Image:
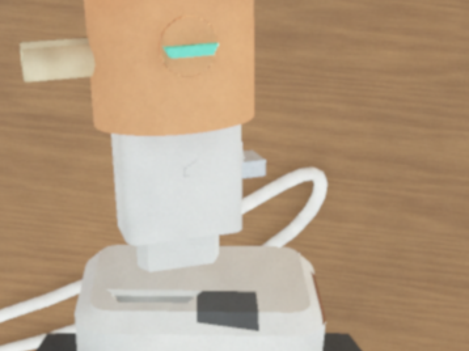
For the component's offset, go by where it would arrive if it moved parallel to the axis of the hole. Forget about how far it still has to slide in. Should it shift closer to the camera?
No
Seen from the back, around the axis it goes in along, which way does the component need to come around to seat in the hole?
Clockwise
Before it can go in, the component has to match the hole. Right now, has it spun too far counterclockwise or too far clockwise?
counterclockwise
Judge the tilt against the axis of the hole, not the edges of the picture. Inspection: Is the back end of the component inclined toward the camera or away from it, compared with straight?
The back end is inclined 6° away from the camera.
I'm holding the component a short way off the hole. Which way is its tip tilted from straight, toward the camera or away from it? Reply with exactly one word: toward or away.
toward
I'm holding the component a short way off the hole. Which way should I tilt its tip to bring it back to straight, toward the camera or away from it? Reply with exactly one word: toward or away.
away
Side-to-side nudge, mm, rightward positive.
-3.6 mm
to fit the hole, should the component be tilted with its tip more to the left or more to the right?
left
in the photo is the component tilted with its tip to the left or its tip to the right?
right
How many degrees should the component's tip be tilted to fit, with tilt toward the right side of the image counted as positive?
-2°
